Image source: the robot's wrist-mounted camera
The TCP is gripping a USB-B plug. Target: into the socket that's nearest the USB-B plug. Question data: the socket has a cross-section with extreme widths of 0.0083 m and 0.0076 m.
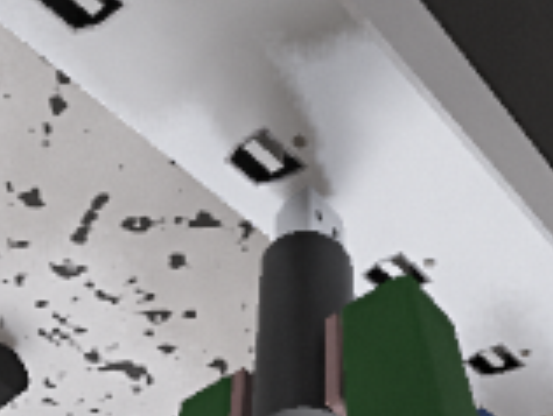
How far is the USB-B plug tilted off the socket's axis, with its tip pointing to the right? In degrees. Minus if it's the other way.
-1

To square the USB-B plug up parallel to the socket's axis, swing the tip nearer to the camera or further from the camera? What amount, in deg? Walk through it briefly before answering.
If it were straight, the USB-B plug would be seen about 50° from end-on
It's seen about 35° from end-on
Its back end leans 50 - 35 = 15° nearer to the camera, so its tip points further from the camera
Final answer: nearer, 15 degrees

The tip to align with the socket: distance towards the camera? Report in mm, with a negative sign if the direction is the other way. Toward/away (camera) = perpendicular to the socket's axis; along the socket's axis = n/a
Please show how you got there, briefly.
Tip at x=307, y=214, socket at x=262, y=160
Gap along the axis ≈ 3.1 mm
Pushed straight in, it lands at x=307, y=198
Its miss has a component of 33.8 px further from the camera
Scale that way ≈ 4.77 px/mm
Offset = 33.8 / 4.77 = 7.1 mm
Final answer: 7.1
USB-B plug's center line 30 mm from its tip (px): x=306, y=356
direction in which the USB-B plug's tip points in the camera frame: [0.00, -0.72, 0.70]
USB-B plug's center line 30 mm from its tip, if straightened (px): x=296, y=395
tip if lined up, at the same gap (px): x=261, y=177
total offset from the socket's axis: 9.8 mm
